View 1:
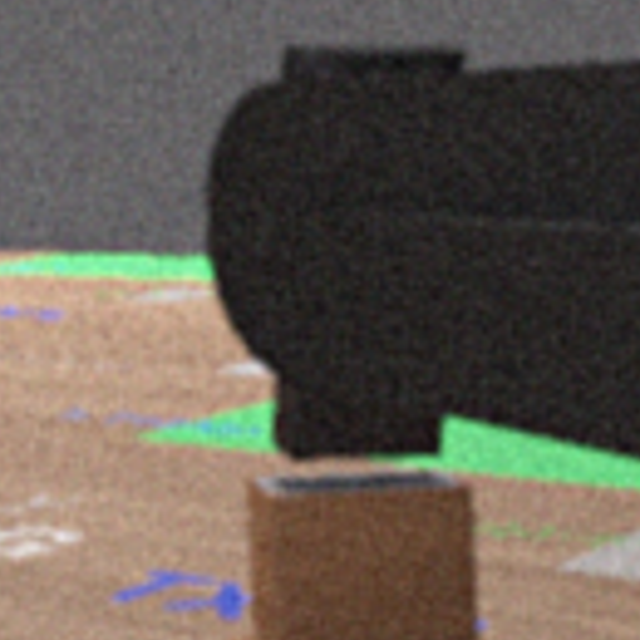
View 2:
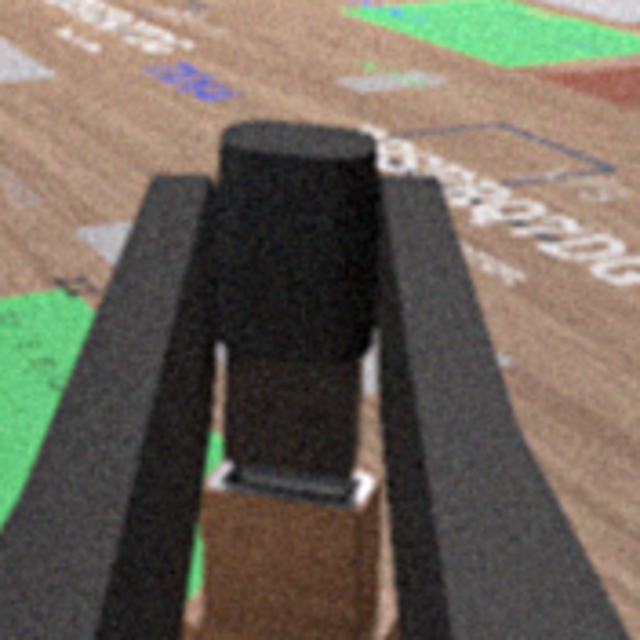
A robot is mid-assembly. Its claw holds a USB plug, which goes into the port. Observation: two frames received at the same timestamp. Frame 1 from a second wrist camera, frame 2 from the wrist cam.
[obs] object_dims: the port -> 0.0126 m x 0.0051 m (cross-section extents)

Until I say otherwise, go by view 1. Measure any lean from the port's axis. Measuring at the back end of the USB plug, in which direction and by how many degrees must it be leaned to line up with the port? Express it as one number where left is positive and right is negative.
+5°
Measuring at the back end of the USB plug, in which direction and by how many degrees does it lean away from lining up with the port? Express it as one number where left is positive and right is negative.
-5°
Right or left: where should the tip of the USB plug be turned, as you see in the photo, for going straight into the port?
right
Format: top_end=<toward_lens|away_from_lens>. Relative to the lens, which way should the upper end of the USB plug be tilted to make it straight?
top_end=away_from_lens
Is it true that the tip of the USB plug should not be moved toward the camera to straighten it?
No
